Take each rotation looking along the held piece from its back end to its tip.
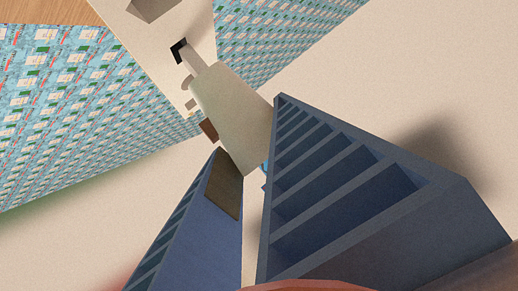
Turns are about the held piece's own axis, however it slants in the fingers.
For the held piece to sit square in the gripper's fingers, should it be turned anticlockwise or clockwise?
anticlockwise

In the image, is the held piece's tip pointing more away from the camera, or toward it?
away
